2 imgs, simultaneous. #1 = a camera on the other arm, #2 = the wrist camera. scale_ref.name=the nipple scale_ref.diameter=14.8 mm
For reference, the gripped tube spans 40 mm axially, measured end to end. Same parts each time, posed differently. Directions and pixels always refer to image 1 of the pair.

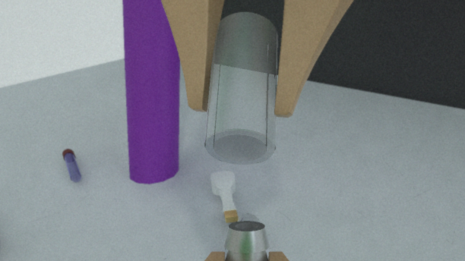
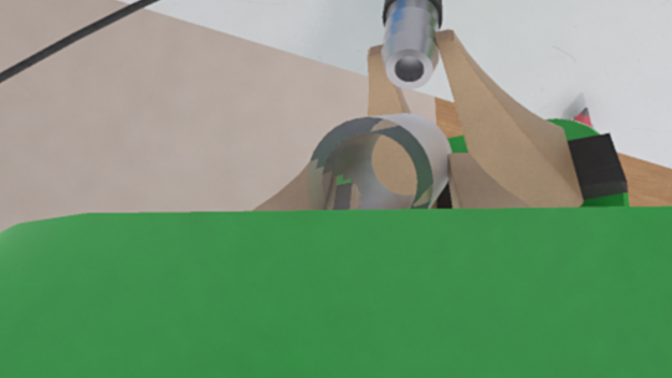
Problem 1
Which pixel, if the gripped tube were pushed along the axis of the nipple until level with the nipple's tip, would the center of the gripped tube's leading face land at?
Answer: (240, 233)
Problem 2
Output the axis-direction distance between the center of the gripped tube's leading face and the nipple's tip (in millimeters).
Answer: 25.1 mm

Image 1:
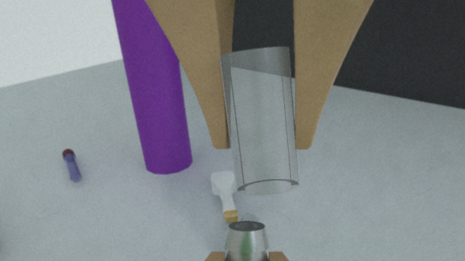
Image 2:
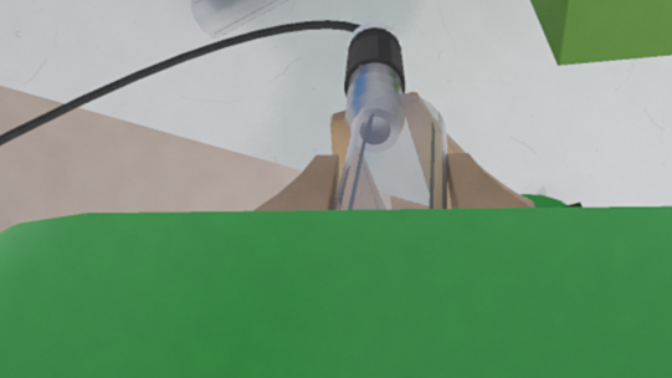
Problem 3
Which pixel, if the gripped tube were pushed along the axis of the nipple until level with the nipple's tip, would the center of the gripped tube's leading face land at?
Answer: (267, 222)
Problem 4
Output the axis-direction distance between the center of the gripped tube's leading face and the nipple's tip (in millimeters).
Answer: 12.0 mm

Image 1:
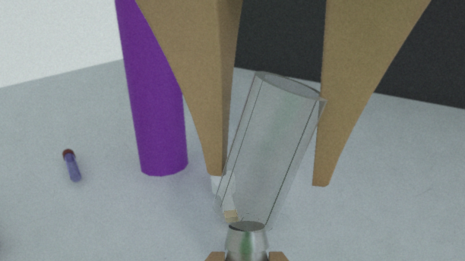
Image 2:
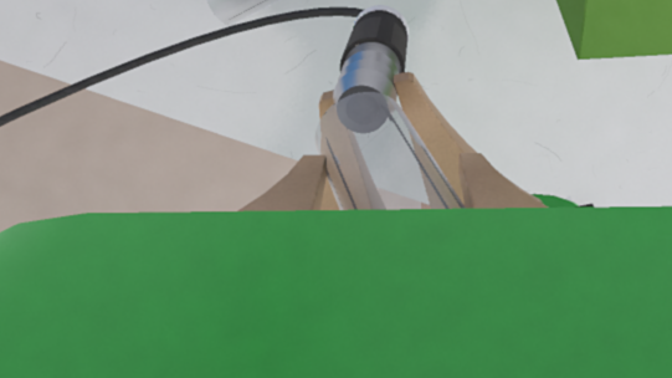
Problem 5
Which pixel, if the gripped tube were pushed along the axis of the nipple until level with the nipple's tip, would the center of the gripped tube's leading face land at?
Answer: (244, 228)
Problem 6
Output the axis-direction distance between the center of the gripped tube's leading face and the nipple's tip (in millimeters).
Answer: 5.0 mm

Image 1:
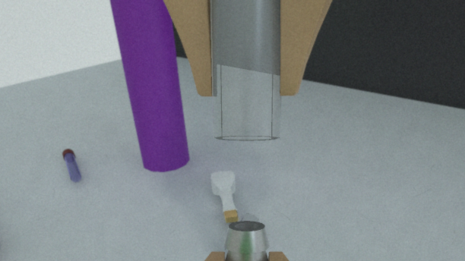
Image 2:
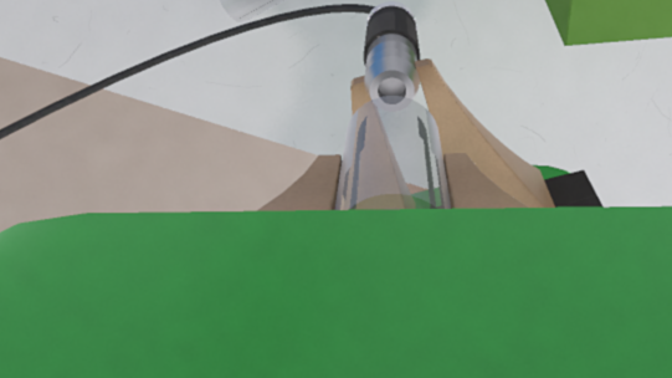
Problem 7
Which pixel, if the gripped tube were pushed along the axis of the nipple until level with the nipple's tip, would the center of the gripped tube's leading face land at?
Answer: (246, 225)
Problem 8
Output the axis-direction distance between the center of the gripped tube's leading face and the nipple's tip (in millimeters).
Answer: 27.6 mm

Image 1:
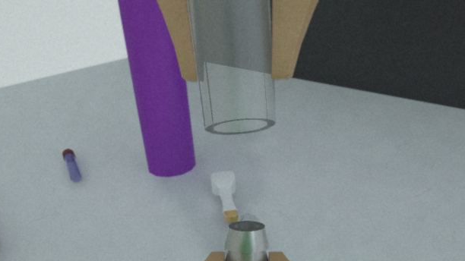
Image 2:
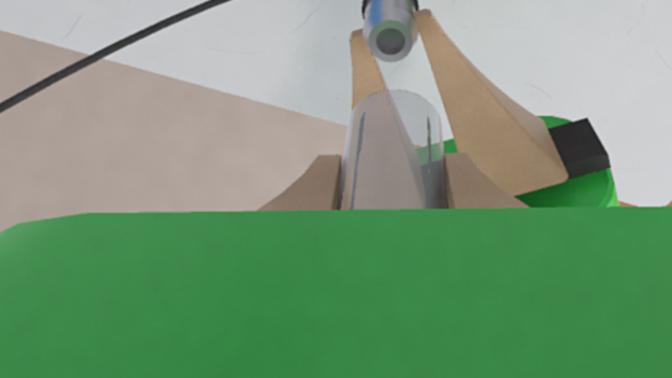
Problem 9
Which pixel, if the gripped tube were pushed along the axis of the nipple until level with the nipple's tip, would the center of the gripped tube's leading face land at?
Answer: (240, 233)
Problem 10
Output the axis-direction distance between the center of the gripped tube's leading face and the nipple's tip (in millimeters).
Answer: 31.6 mm

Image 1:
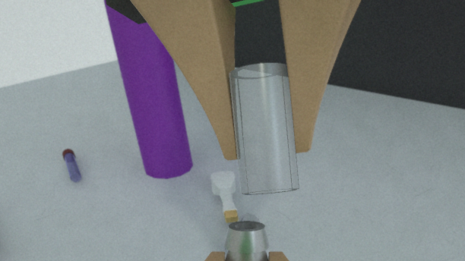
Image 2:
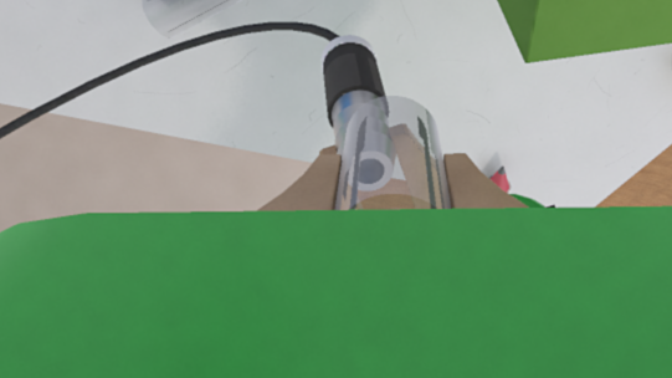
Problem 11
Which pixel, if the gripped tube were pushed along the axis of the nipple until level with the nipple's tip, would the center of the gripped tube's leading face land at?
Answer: (269, 215)
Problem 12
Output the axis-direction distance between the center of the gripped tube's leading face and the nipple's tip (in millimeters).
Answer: 8.5 mm
